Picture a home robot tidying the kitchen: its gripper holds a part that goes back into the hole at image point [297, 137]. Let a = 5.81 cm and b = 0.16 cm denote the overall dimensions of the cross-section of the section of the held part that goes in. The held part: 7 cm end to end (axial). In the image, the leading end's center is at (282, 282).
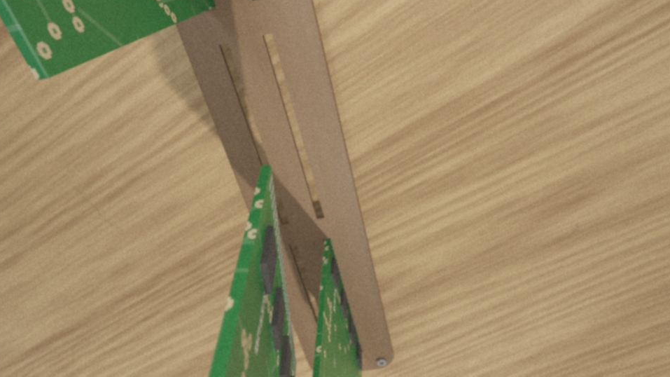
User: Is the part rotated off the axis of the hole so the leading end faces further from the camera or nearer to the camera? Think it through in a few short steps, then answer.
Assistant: Leading end at (282, 282)
10 mm back along its center line: (277, 323)
If it were straight, that would be at (274, 320)
The difference has a component of 2.9 px further from the camera
At about 3.73 px/mm, that's 2.9 / 3.73 = 0.8 mm
Its back end leans asin(0.8 / 10) = 5° that way, so its leading end points nearer to the camera
So: nearer

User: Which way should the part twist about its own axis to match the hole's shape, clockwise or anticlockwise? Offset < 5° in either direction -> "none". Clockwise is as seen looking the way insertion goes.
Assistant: anticlockwise

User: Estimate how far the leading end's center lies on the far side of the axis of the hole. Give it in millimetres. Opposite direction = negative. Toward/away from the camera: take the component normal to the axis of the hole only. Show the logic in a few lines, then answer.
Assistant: Leading end at (282, 282), hole at (297, 137)
Gap along the axis ≈ 46.5 mm
Pushed straight in, it lands at (304, 174)
Its miss has a component of 34.1 px further from the camera
Scale that way ≈ 2.96 px/mm
Offset = 34.1 / 2.96 = 11.5 mm
So: 11.5

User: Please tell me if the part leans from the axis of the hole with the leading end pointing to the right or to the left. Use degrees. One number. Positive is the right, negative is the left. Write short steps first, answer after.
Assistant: Leading end at (282, 282)
10 mm back along its center line: (277, 323)
If it were straight, that would be at (274, 320)
The difference has a component of 3.5 px to the right
At about 5.38 px/mm, that's 3.5 / 5.38 = 0.7 mm
Its back end leans asin(0.7 / 10) = 4° that way, so its leading end points to the left
So: -4
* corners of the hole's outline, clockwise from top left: (262, 35), (272, 33), (324, 217), (316, 219)
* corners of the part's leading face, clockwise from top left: (262, 169), (271, 169), (296, 359), (289, 359)
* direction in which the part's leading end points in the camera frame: [-0.04, -0.56, 0.83]
